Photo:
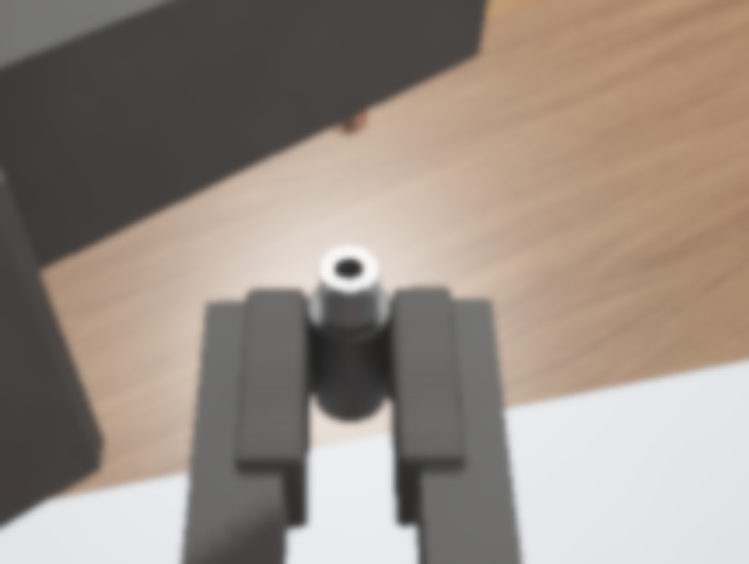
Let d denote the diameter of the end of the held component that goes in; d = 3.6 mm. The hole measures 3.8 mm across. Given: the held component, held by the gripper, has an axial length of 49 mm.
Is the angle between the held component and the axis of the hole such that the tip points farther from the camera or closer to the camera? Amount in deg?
Hard to tell from this view: probably between 18° closer and 19° farther. A closer look or another angle would help.

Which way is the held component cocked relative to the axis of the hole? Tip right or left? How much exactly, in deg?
Hard to tell from this view: somewhere between 4° left and 33° right. I'd look again from closer, or from another side.

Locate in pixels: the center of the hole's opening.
[349, 268]

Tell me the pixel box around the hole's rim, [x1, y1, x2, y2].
[331, 255, 366, 281]

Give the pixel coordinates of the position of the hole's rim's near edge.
[349, 281]

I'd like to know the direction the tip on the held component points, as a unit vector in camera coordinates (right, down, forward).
[-0.01, 0.61, 0.79]

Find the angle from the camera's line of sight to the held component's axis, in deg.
50

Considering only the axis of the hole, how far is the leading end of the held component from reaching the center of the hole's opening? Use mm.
19.8 mm

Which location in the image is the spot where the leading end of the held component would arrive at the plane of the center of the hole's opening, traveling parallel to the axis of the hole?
[348, 268]

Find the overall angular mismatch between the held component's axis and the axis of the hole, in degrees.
0
